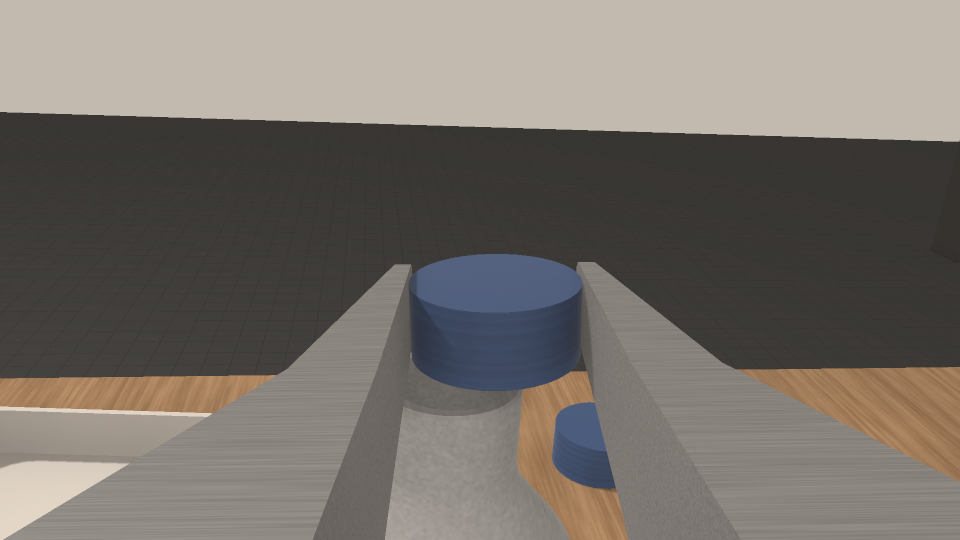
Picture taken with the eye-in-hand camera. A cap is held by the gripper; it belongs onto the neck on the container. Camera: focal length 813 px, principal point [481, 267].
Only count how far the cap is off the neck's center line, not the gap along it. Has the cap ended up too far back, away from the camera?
Yes
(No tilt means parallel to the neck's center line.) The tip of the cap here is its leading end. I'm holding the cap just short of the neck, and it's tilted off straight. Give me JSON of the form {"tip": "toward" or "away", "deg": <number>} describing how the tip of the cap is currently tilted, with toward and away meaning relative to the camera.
{"tip": "toward", "deg": 1.6}
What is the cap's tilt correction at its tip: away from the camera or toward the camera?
The tip needs 1.6° away from the camera.
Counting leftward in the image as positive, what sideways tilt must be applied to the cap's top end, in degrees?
-3.9°
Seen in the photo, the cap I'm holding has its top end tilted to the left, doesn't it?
Yes
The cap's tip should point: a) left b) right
a
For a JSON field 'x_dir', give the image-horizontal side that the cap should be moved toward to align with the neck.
left
